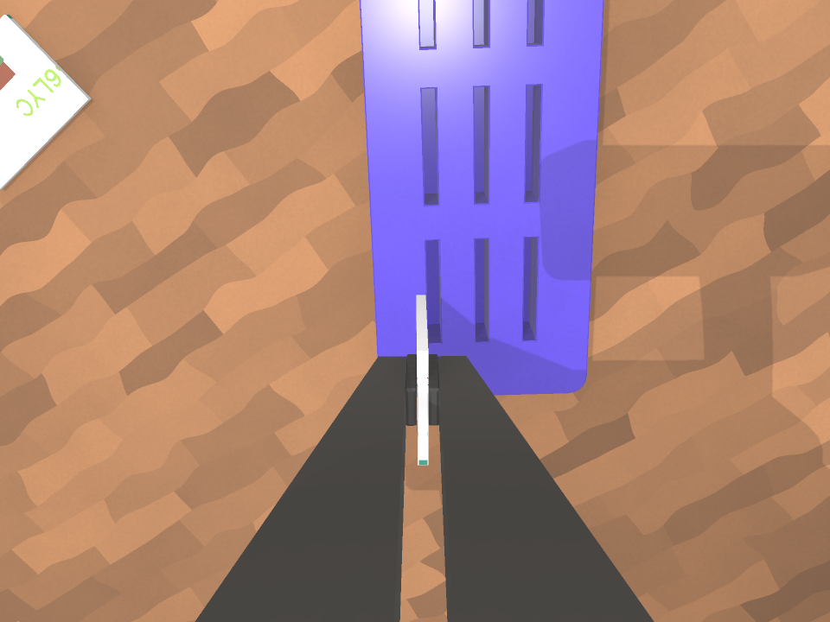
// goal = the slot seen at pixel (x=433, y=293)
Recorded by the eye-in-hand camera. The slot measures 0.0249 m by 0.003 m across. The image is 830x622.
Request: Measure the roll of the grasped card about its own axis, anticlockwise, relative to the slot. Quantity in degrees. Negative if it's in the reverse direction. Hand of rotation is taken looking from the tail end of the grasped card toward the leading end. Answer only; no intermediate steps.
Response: -1.3

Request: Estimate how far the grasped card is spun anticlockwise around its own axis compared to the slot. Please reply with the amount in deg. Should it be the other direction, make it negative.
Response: -1.3

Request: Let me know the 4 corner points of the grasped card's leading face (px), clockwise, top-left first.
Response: (416, 294), (425, 294), (426, 393), (416, 393)

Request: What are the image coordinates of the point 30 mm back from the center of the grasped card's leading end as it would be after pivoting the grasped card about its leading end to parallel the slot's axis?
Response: (421, 404)

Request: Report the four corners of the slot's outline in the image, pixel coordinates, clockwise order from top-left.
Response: (425, 240), (439, 240), (441, 343), (428, 343)

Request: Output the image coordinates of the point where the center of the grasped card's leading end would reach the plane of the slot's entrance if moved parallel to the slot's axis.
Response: (421, 333)

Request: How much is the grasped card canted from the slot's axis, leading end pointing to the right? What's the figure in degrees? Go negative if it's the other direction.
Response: -0.3

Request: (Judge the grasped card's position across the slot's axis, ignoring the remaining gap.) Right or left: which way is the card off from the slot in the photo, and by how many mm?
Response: Left, 3.2 mm

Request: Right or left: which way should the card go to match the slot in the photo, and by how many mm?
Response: Right, 3.2 mm

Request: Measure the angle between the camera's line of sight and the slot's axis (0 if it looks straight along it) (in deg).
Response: 18.7 degrees

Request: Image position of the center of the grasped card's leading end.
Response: (421, 345)

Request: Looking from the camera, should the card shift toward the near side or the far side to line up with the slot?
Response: Near side

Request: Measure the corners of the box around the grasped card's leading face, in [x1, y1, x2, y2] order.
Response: [416, 294, 426, 393]

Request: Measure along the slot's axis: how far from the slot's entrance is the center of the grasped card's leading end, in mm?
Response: 7.0 mm
